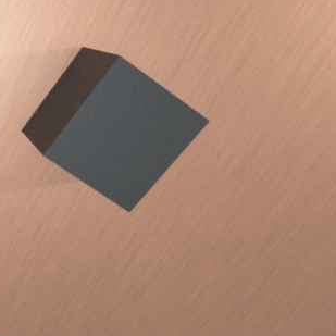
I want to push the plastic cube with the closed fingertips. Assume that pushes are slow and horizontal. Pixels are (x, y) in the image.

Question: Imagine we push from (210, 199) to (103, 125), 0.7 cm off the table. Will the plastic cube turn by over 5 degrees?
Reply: No
